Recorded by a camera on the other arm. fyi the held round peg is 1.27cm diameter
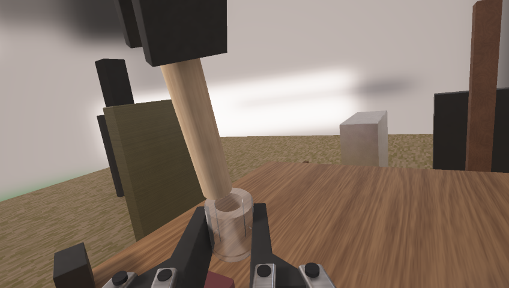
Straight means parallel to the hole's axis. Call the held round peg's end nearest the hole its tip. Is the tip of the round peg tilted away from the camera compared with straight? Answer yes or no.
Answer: yes

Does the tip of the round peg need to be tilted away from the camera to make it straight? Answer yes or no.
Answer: no

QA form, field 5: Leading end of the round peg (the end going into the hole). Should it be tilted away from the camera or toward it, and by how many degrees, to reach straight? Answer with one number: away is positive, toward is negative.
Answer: -3°

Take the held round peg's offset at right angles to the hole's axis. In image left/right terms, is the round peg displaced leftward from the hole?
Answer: Yes

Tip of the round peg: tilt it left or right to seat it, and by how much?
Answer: Left by 6°

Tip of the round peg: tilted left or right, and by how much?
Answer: Right by 6°

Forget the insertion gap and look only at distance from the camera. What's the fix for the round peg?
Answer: Move it away from the camera.

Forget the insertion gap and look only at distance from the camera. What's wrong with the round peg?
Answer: Too close to the camera.

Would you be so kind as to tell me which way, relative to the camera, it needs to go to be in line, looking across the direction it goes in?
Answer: Away from the camera
